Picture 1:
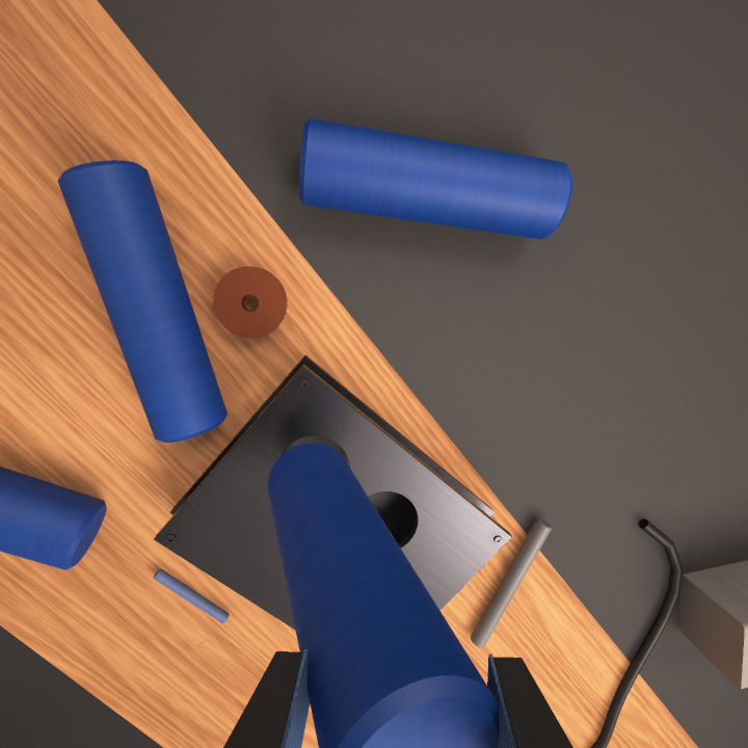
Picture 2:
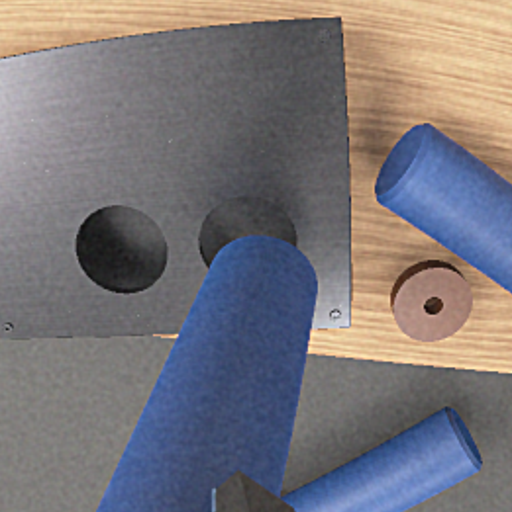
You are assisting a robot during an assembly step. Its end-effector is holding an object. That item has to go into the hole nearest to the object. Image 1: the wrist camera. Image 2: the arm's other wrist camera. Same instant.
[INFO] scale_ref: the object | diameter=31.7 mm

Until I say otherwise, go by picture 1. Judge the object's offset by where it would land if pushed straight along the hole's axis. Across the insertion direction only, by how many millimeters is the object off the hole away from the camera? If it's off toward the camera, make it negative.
-6.2 mm

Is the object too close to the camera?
Yes.

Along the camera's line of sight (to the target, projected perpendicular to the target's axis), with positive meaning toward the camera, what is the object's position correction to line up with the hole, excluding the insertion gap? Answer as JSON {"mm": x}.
{"mm": -6.2}

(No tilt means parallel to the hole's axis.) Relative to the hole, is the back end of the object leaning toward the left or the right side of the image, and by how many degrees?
Toward the right side, 11 degrees

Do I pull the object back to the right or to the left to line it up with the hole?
right
